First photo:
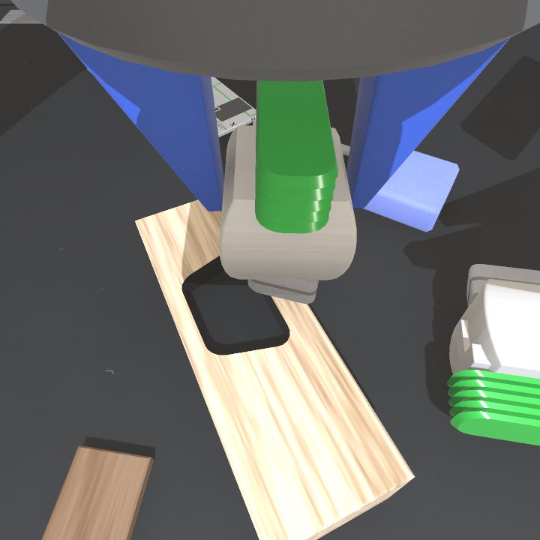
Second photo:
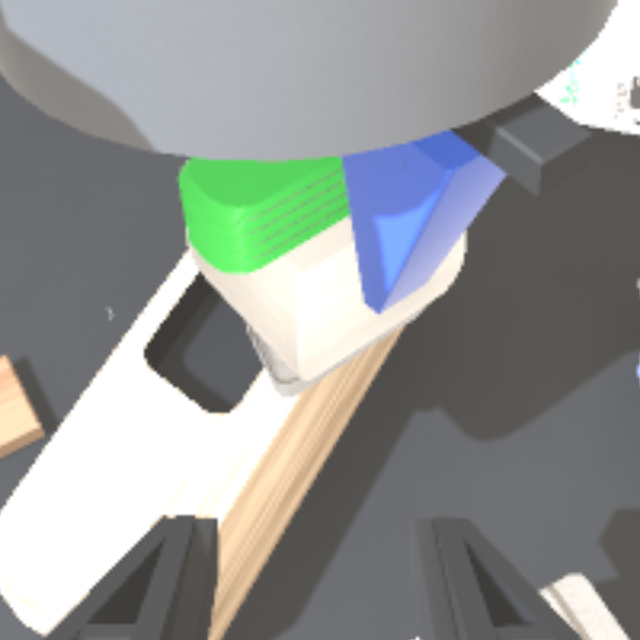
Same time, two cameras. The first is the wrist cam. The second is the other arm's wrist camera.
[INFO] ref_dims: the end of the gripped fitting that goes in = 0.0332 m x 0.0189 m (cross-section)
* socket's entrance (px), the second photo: (225, 324)
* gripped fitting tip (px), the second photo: (326, 324)
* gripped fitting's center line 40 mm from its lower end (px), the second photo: (322, 171)
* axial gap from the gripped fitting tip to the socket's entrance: 3.1 mm
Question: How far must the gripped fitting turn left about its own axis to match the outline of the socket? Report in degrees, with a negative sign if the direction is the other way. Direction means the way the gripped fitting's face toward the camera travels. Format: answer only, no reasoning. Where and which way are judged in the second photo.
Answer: -25
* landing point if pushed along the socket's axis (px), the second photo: (327, 334)
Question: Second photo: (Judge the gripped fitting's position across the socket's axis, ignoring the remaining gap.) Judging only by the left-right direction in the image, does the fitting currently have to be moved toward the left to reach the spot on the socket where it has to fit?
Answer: Yes
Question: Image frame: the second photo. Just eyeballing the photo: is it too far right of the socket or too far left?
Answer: It's too far right.
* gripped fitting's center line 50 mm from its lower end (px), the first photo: (293, 110)
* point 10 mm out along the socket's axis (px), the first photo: (227, 283)
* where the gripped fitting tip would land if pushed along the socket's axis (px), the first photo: (279, 266)
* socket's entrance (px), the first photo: (230, 302)
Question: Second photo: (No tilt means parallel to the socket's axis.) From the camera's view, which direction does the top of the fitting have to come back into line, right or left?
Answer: Left
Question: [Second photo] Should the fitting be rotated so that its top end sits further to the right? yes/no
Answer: no
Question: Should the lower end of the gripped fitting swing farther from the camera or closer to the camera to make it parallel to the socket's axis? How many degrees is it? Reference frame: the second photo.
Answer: closer, 2°
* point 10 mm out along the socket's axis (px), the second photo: (217, 290)
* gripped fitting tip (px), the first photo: (279, 260)
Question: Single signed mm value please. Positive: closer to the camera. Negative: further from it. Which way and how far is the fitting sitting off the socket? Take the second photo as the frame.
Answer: 6.5
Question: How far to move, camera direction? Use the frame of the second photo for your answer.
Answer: 6.5 mm away from the camera.
